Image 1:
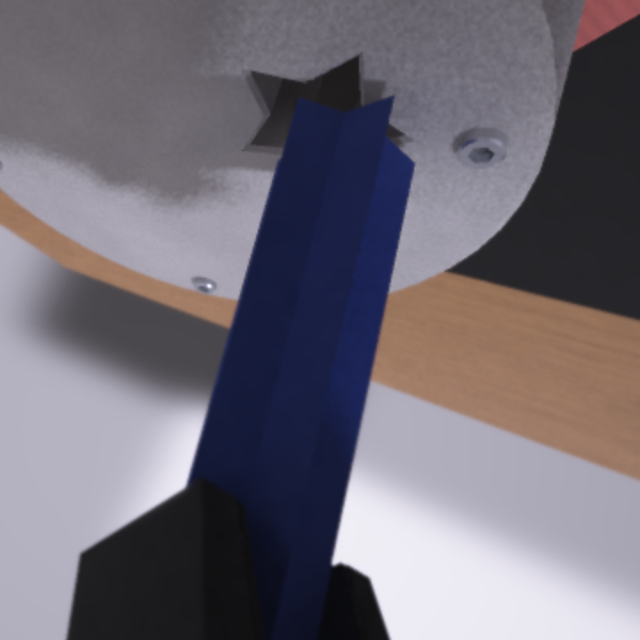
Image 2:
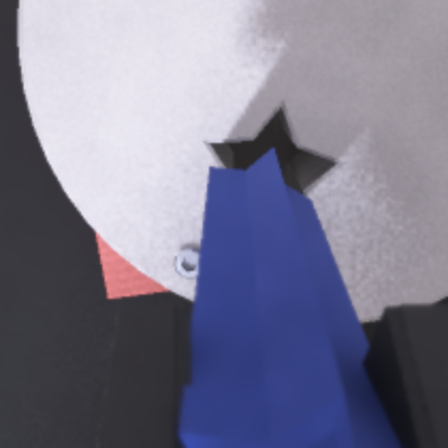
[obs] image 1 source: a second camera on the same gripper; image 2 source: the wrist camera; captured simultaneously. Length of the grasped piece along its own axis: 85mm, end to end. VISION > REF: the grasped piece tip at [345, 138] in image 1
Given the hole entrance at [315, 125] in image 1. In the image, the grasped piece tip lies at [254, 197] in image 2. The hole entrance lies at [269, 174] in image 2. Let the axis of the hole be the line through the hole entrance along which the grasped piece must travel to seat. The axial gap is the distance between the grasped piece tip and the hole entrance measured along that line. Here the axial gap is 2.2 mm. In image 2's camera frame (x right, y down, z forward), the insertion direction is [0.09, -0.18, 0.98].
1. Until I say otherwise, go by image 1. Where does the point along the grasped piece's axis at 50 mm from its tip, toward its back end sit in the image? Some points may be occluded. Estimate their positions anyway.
[267, 454]
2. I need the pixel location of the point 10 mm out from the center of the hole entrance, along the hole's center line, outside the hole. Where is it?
[296, 181]
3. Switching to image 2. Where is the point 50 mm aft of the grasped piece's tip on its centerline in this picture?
[268, 312]
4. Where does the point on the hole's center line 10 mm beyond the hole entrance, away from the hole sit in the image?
[272, 183]
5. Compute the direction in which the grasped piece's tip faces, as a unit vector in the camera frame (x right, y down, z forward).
[0.08, -0.27, 0.96]
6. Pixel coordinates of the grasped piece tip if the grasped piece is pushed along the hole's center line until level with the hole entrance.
[254, 195]
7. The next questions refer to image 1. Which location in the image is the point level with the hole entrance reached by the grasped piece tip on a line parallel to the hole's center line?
[349, 126]
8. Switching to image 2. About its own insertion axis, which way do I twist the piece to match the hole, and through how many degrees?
Counterclockwise, through 10 degrees.
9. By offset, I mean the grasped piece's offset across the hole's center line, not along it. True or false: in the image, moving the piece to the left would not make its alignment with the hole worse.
False
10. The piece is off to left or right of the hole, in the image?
Left
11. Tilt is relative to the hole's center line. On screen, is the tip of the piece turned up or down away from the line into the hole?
up
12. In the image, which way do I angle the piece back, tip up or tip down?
Tip down
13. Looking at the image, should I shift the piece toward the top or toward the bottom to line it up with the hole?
Shift it toward the top of the image.
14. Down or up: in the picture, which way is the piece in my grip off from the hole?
down
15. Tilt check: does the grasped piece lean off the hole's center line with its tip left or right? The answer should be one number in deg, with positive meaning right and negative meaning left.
-1
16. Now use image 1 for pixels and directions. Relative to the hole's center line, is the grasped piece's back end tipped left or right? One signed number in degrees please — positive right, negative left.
3
